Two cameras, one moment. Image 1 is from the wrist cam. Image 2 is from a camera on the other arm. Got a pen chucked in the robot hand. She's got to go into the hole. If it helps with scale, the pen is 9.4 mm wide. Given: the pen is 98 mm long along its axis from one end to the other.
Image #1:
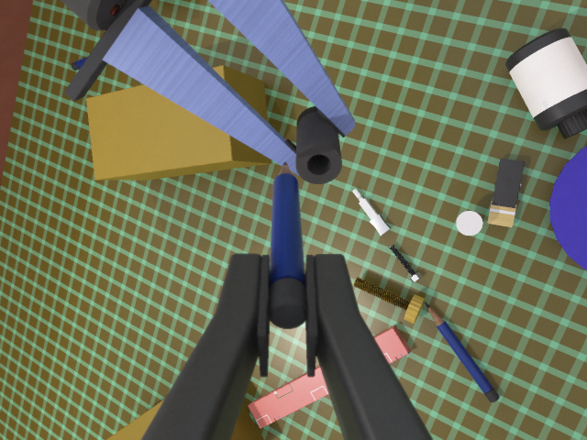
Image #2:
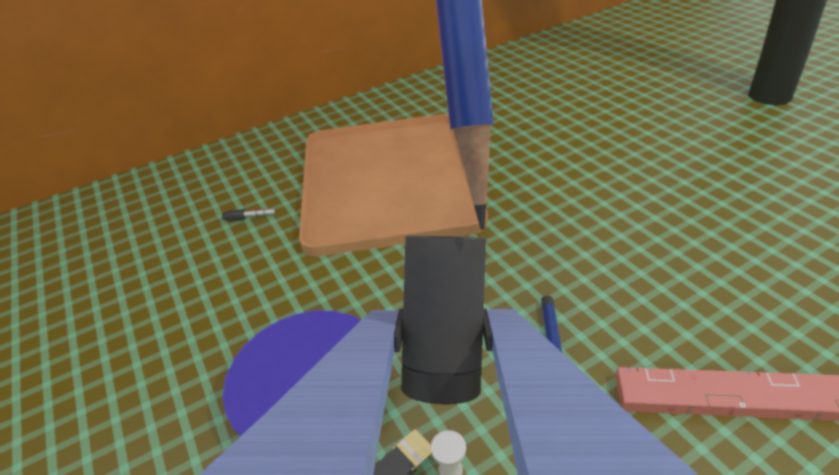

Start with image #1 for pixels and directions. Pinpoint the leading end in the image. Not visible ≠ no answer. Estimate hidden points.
(285, 162)
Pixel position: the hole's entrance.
(318, 164)
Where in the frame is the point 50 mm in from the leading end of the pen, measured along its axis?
(286, 219)
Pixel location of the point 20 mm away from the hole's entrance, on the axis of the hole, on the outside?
(320, 191)
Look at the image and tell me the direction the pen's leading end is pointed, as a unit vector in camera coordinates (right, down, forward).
[-0.02, -0.47, 0.88]
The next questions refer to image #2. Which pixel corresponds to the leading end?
(482, 229)
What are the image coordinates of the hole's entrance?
(445, 237)
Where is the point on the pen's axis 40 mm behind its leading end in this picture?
(462, 41)
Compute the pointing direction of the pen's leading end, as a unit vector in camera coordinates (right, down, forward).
[0.12, 0.99, 0.11]
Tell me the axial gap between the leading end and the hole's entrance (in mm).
2.4 mm
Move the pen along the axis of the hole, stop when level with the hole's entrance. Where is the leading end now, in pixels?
(482, 240)
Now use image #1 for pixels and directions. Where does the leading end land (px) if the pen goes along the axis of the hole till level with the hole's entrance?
(285, 160)
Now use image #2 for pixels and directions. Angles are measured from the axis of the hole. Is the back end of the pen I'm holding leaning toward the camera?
Yes.
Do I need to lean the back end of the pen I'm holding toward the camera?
No.
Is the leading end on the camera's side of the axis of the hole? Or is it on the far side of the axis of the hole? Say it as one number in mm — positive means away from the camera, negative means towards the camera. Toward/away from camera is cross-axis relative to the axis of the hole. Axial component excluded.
-11.5
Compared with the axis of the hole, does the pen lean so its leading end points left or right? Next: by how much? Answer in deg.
Right, 8 degrees
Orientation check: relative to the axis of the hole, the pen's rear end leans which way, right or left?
Left
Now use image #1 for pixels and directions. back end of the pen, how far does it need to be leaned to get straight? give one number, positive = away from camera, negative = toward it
+9°
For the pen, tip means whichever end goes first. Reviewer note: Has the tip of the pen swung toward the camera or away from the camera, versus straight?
The tip has swung 9° away from the camera.
